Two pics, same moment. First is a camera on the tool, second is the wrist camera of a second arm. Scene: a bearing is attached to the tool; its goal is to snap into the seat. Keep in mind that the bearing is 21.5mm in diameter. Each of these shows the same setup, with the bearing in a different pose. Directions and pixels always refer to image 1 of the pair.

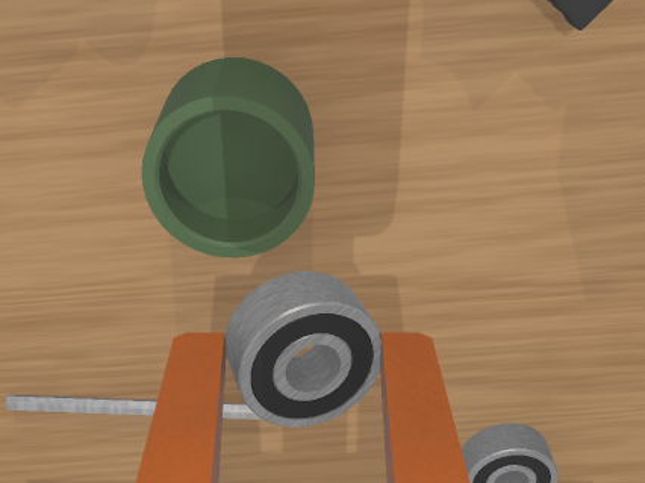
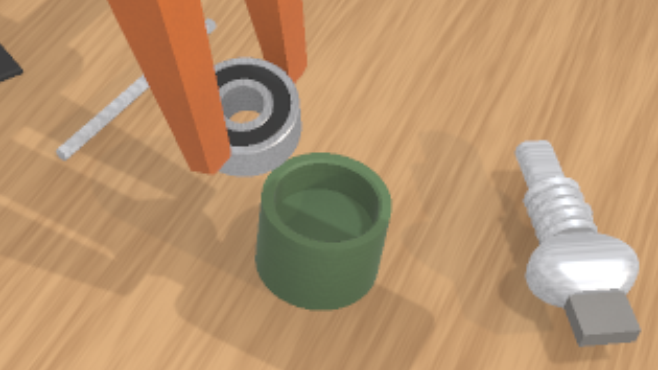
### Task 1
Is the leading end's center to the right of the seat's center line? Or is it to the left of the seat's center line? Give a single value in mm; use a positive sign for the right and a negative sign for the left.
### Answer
12
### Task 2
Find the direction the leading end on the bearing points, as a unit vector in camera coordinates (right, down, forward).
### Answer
[-0.29, -0.55, 0.78]
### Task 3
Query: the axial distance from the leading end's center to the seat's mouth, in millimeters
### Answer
22

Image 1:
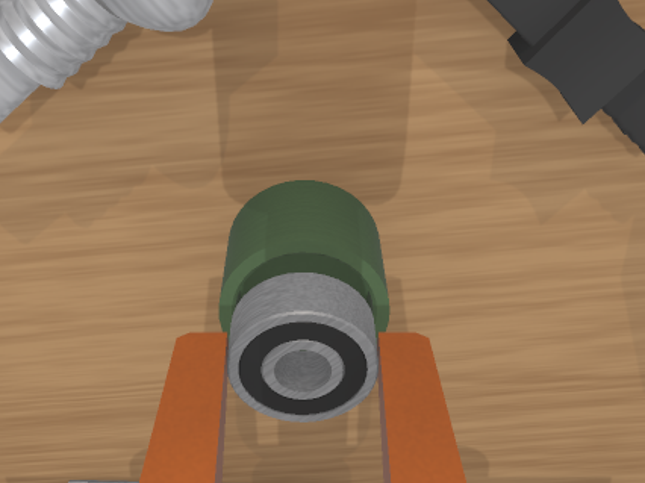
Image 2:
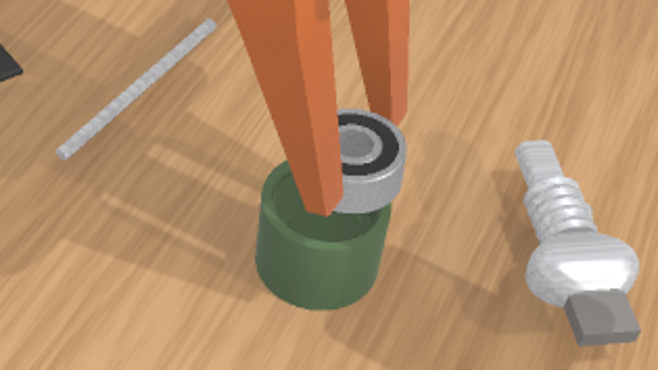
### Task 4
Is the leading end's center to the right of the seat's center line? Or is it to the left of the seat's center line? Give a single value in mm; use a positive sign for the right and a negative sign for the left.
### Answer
0
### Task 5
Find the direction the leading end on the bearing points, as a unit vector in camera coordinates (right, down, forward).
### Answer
[0.00, -0.66, 0.75]
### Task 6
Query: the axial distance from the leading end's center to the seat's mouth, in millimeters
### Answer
10

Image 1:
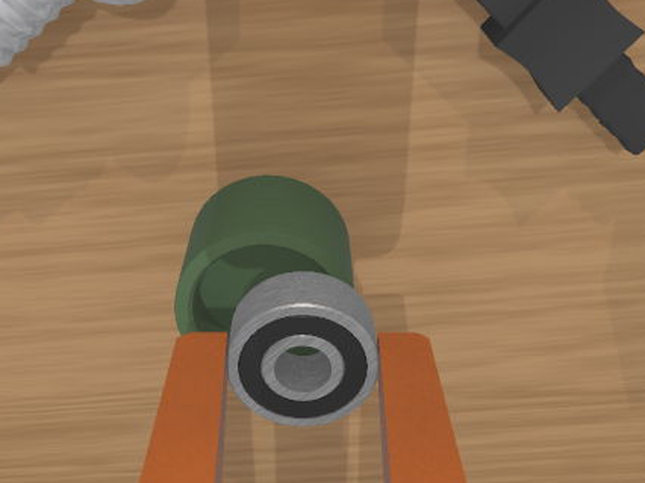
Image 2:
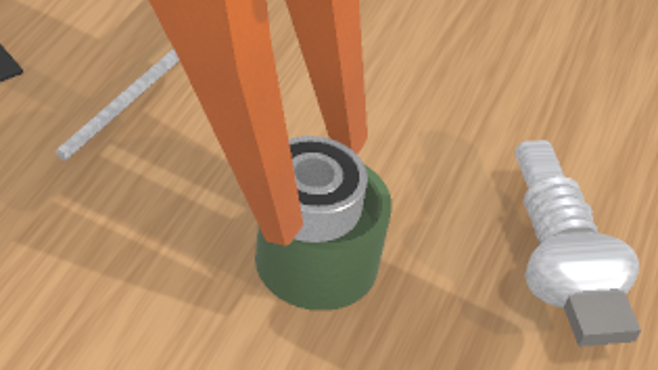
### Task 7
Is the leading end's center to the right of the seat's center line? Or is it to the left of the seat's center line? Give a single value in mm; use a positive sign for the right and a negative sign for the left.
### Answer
6
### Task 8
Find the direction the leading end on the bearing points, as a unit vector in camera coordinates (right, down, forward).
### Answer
[0.00, -0.57, 0.82]
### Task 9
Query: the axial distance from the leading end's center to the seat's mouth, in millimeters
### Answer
4

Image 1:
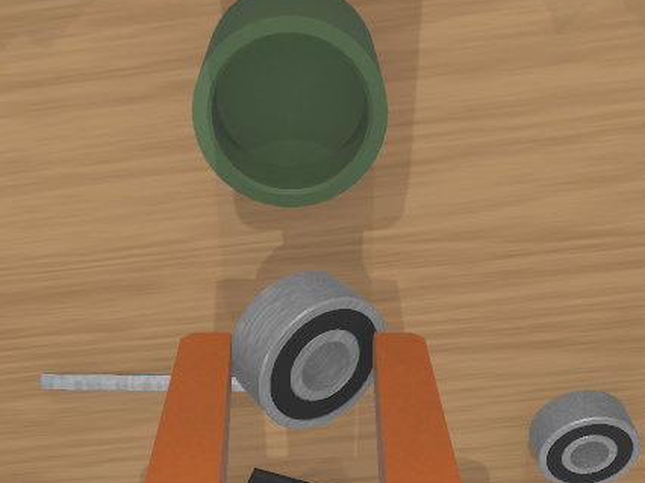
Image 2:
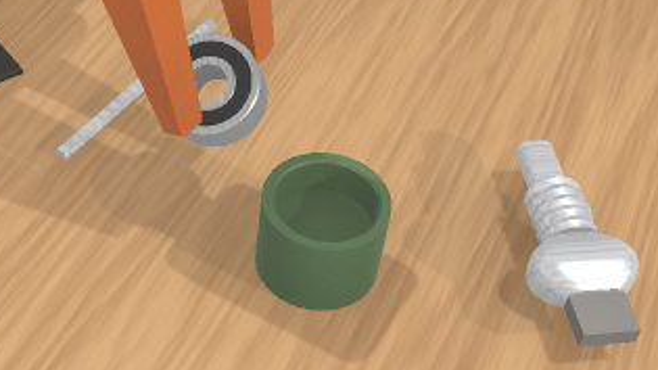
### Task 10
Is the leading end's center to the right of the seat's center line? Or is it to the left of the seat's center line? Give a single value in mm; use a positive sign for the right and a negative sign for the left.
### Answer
1
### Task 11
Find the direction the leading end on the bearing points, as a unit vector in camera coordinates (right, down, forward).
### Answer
[-0.52, -0.48, 0.71]
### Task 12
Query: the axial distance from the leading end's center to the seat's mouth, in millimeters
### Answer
14
